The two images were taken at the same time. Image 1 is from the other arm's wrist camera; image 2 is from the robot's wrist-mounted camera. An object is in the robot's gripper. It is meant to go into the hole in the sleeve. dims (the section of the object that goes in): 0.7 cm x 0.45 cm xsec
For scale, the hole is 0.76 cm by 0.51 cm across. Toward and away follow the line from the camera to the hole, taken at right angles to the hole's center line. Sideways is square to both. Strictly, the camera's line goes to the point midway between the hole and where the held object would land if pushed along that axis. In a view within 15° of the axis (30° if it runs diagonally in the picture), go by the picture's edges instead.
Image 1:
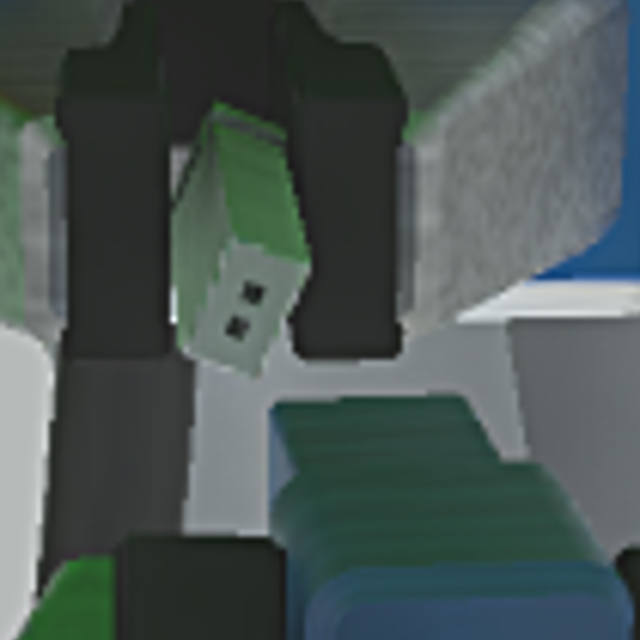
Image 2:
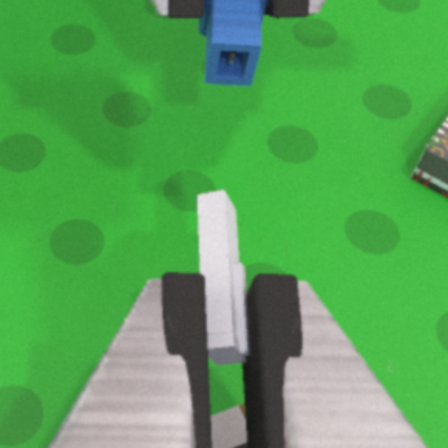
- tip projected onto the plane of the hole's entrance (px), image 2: (219, 68)
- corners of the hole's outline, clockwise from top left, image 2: (220, 50), (249, 52), (242, 79), (215, 77)
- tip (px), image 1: (245, 310)
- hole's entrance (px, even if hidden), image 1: (367, 519)
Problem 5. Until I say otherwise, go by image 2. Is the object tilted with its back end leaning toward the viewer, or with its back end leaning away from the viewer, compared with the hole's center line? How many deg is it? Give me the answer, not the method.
away, 0.9°
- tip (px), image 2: (216, 201)
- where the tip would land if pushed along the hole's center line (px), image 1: (319, 497)
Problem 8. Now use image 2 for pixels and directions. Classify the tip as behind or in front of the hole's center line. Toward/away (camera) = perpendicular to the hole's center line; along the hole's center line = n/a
behind
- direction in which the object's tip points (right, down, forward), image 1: [-0.01, 0.33, -0.94]
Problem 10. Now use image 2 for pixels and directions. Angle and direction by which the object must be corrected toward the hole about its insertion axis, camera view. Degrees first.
23.2° clockwise
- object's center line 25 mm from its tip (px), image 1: (223, 185)
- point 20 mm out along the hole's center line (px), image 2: (230, 159)
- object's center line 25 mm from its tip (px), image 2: (224, 346)
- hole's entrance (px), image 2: (232, 65)
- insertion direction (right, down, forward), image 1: [0.05, 0.32, -0.95]
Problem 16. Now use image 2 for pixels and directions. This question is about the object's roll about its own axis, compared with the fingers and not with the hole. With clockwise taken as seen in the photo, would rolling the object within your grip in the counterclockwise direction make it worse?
Yes
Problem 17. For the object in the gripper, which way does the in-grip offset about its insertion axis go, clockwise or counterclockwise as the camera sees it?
counterclockwise
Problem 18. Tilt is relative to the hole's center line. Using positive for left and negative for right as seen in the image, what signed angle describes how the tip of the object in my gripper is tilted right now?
3.6°
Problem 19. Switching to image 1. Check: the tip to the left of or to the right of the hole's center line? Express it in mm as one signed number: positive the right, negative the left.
-2
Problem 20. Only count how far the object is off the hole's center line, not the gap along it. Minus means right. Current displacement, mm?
2 mm
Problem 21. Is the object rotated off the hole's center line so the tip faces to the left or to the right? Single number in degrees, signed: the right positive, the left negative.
-3.6
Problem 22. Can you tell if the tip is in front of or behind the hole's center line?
in front
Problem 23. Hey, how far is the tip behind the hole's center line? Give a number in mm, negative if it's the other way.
-2
